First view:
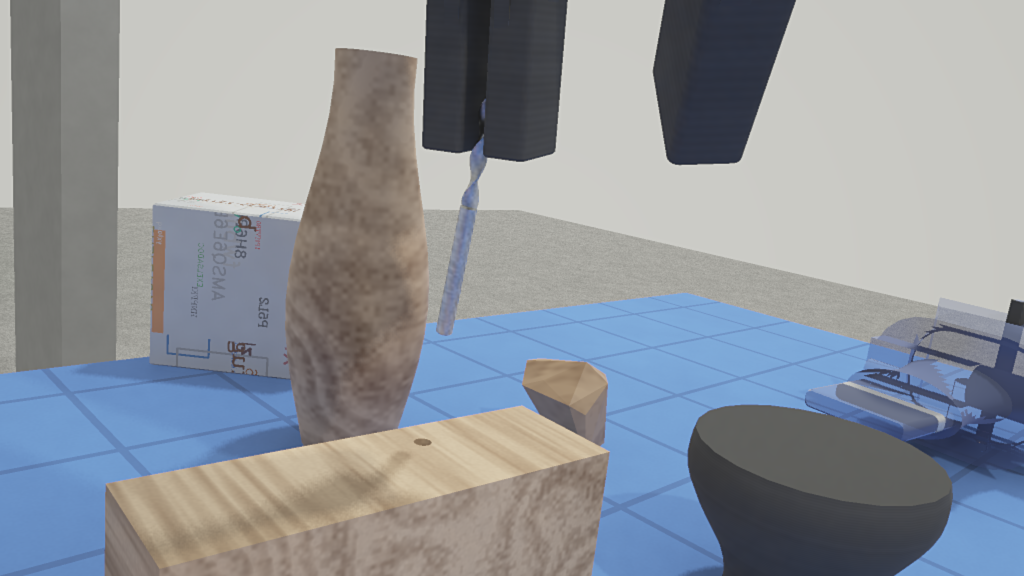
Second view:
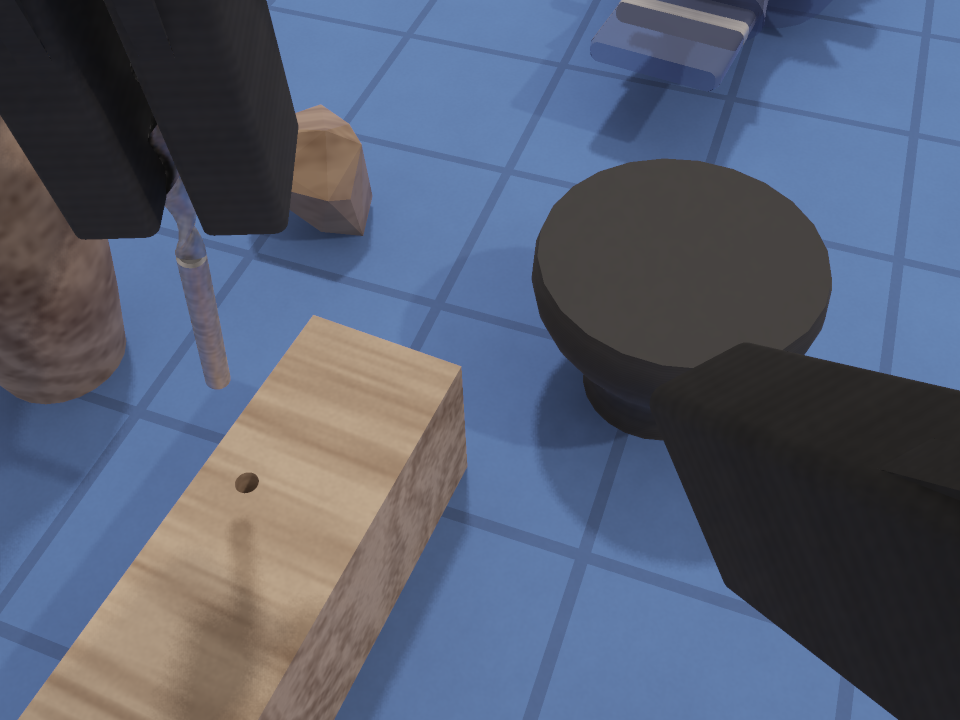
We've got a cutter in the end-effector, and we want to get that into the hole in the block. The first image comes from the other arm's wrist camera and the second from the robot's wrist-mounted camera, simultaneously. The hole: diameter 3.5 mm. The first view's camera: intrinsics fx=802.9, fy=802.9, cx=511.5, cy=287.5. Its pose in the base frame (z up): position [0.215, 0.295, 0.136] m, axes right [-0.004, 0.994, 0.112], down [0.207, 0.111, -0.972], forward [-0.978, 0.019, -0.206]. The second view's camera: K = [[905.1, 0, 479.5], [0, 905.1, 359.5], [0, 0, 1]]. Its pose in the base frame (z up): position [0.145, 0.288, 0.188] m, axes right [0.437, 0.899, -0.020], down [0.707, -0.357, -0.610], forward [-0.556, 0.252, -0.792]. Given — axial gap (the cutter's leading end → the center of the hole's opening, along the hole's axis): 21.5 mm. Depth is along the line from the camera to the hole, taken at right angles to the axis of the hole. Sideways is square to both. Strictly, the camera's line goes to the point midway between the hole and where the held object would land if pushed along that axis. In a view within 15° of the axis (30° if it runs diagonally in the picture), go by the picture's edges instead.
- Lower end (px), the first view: (443, 332)
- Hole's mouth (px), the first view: (422, 442)
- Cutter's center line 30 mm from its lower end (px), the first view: (474, 180)
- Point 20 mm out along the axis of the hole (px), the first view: (432, 342)
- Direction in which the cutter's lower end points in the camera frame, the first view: [-0.21, 0.92, 0.33]
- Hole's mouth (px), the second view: (246, 482)
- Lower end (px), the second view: (218, 380)
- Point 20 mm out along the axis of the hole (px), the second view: (211, 404)
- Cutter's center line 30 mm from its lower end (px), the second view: (184, 224)
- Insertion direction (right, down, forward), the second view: [0.02, 0.61, 0.79]
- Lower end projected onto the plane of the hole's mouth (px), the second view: (254, 466)
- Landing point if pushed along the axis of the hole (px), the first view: (433, 438)
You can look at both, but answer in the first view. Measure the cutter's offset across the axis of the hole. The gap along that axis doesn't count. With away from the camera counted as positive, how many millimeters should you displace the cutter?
-2.0 mm
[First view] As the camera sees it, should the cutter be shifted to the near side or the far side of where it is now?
the near side
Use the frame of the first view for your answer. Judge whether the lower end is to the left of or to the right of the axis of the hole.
Right
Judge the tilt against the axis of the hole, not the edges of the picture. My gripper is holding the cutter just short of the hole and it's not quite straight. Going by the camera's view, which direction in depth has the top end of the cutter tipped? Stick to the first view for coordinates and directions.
Toward the camera
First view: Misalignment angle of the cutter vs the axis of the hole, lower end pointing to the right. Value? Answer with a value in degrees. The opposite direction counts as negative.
-5
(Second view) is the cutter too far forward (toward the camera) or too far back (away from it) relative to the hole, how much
too far back, 2.0 mm
